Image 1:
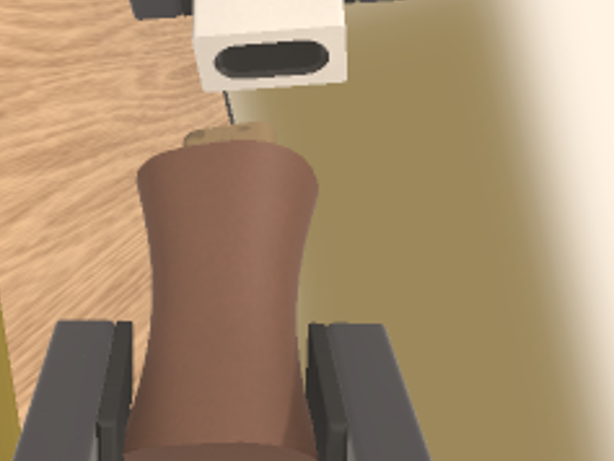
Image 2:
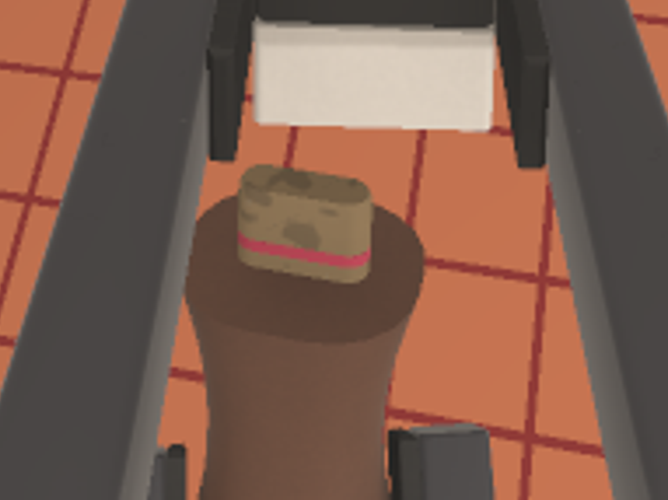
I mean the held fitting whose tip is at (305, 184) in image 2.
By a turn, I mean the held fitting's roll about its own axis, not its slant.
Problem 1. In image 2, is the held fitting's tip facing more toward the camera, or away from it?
Toward
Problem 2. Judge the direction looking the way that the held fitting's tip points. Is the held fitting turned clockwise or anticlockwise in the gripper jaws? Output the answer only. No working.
Anticlockwise
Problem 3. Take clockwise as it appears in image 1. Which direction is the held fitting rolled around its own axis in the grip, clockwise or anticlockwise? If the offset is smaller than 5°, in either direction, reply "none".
Anticlockwise
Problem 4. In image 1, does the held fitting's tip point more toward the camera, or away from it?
Away
